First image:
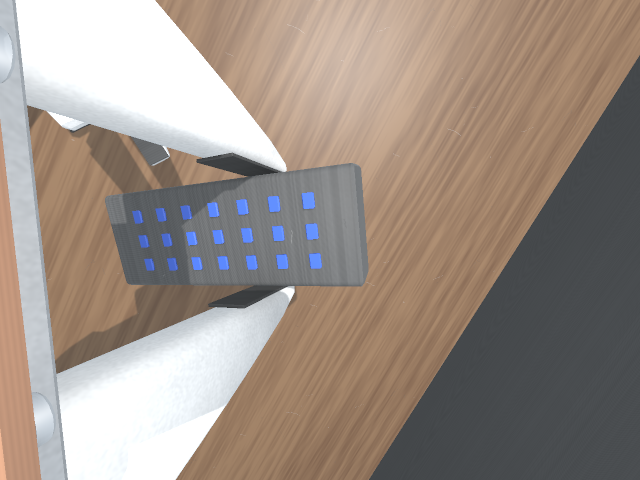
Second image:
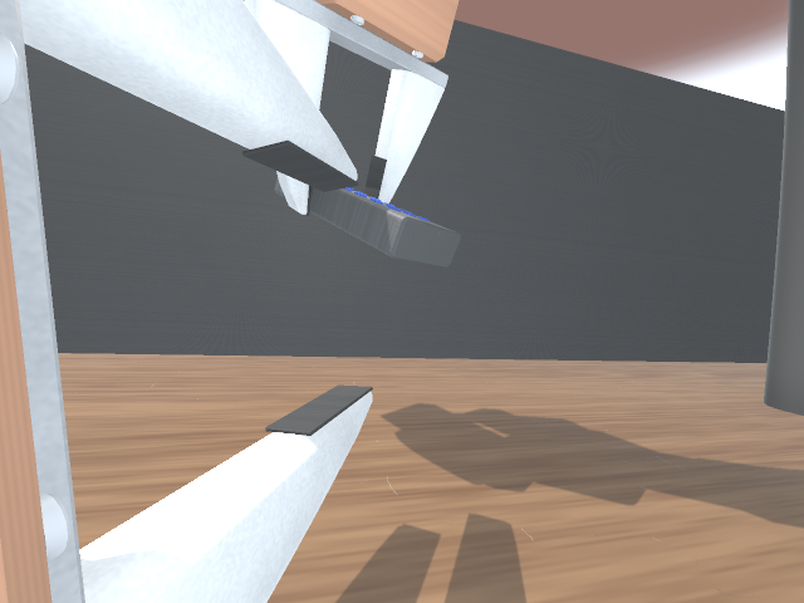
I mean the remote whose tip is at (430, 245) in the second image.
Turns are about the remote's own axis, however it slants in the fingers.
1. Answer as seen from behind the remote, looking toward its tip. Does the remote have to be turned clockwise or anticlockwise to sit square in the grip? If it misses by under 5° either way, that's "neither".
clockwise

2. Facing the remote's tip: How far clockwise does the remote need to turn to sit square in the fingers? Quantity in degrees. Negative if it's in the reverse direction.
-9
